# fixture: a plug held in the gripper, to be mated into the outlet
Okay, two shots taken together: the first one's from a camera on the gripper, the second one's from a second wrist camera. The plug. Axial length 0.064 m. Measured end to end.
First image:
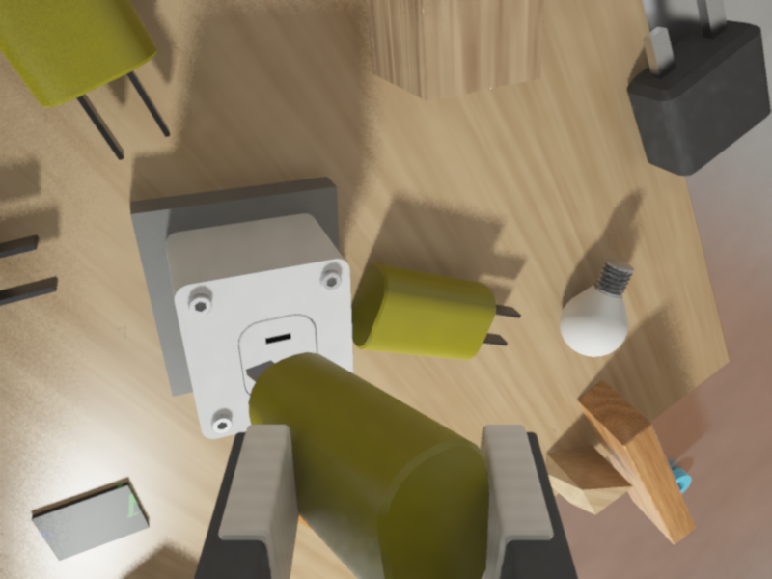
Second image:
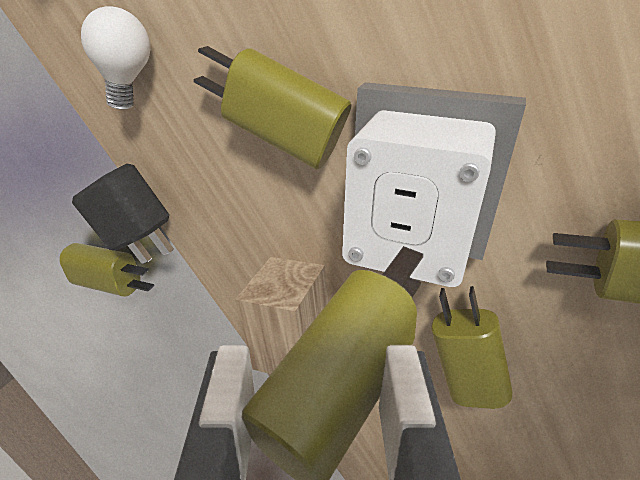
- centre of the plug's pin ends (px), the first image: (263, 391)
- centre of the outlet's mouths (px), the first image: (280, 357)
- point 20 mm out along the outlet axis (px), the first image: (299, 404)
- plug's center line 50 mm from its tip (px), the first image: (387, 491)
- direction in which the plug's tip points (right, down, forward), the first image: [-0.57, -0.19, 0.79]
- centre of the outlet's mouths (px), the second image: (402, 210)
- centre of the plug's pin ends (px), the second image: (412, 265)
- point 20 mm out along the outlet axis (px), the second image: (388, 241)
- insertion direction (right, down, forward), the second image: [0.37, -0.53, 0.76]
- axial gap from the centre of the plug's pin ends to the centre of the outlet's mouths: 20.1 mm
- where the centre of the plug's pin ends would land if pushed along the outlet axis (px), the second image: (424, 231)
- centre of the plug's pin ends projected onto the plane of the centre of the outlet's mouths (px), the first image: (247, 344)

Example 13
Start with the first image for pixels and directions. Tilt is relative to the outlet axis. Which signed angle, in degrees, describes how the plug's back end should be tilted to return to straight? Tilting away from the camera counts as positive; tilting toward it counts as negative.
+11°

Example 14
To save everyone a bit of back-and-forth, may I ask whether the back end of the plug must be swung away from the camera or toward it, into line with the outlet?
Away

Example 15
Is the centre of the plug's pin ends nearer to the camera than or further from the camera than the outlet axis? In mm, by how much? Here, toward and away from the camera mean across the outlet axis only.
nearer, 7.9 mm

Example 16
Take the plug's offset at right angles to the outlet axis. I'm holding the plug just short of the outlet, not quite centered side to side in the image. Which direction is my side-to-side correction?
Rightward.

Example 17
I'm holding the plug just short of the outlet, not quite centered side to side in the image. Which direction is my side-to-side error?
Leftward.

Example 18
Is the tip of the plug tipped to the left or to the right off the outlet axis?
left

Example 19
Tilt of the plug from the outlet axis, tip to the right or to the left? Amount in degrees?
left, 16 degrees
